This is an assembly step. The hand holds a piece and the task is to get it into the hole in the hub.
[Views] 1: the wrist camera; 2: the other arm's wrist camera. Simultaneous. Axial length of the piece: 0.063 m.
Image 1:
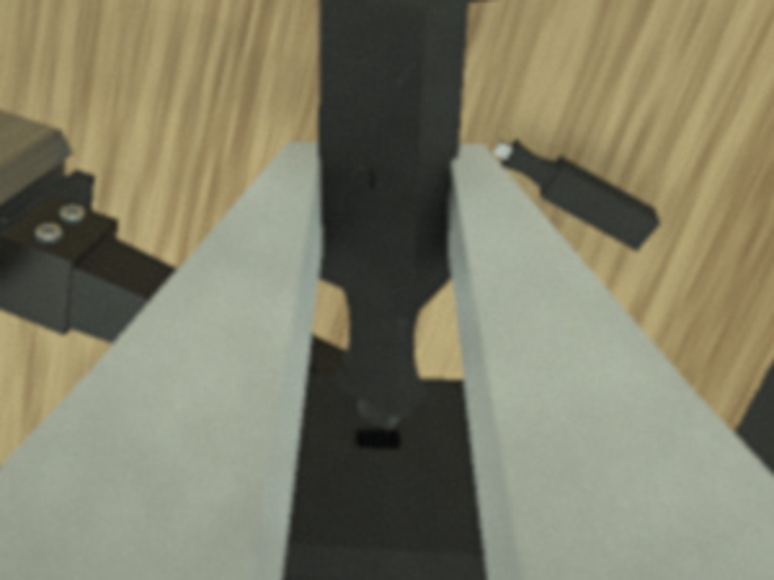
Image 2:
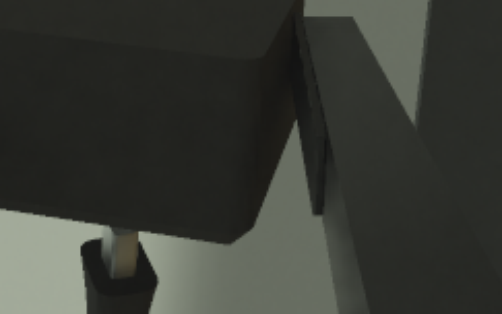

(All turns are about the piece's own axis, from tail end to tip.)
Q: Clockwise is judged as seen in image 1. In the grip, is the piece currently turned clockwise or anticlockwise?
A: Clockwise
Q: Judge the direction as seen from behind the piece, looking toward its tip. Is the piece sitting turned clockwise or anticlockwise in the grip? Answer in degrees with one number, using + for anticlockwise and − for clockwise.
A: -31.7
